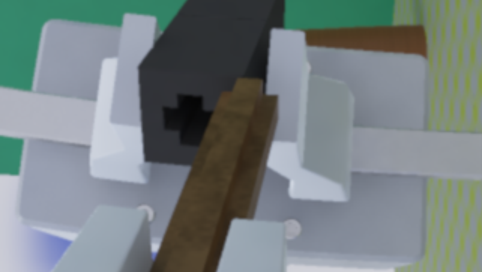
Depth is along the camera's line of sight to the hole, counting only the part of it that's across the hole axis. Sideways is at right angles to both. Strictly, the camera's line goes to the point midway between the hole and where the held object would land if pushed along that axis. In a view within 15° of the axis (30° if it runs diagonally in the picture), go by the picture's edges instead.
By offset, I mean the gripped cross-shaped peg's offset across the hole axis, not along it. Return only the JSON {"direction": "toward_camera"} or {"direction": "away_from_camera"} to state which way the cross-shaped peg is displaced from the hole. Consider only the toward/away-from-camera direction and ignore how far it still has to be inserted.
{"direction": "toward_camera"}

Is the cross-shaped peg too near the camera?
Yes

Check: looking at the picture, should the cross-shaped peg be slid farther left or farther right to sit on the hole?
Farther left

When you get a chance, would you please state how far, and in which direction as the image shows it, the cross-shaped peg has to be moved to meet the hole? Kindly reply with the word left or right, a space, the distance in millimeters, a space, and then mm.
left 7.7 mm
